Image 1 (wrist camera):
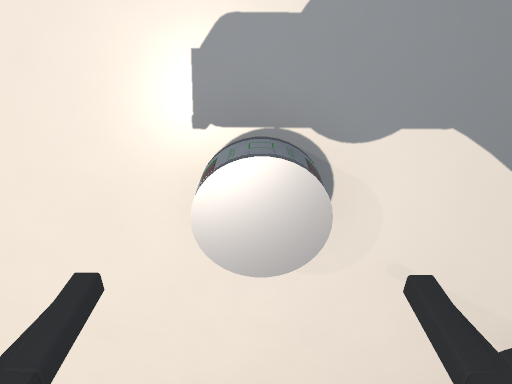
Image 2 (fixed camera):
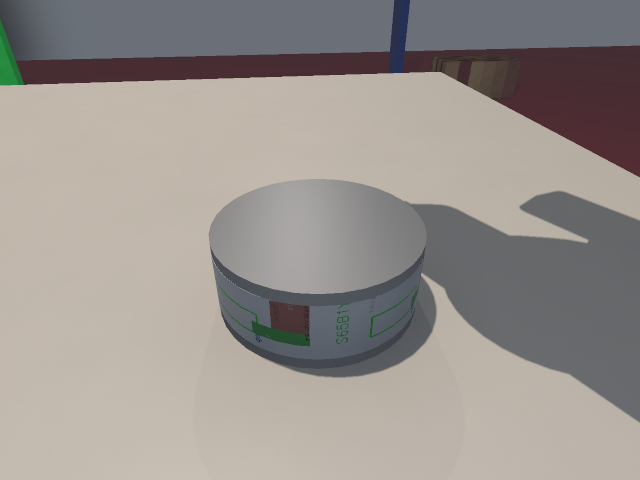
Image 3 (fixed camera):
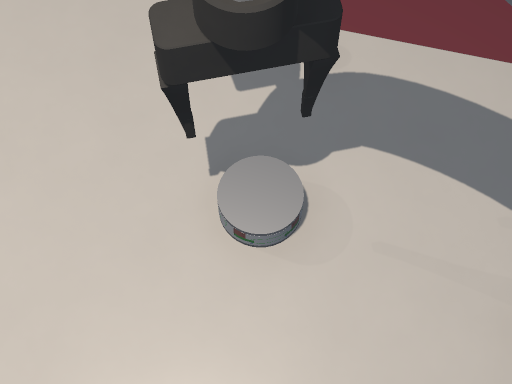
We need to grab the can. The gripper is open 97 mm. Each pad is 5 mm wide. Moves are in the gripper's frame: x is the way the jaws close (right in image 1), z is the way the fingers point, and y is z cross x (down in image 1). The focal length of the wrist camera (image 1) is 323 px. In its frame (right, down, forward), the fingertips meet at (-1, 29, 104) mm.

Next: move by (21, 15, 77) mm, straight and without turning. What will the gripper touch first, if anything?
Nothing

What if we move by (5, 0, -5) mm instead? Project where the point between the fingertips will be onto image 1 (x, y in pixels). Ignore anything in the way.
(270, 294)

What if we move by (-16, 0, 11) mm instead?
(208, 259)
